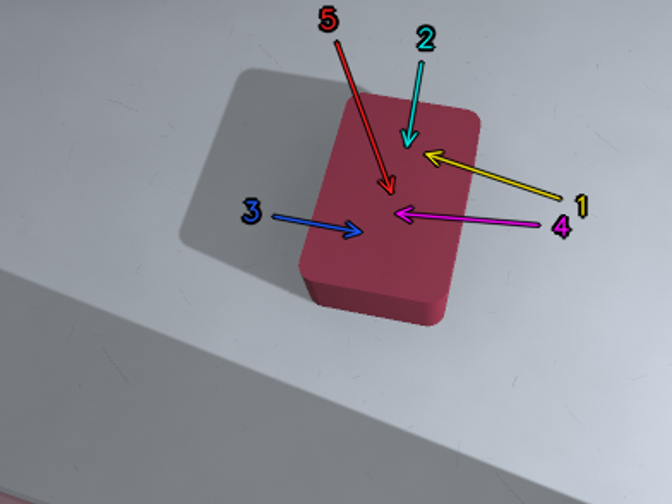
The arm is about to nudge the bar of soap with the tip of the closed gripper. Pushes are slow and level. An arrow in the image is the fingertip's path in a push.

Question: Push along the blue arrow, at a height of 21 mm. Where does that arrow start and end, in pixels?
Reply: From [274, 216] to [360, 232]

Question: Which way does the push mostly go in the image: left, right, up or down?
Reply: right

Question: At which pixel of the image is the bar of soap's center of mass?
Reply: [394, 207]

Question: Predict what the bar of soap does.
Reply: It slides, and turns counterclockwise by about 20° (seen from above).
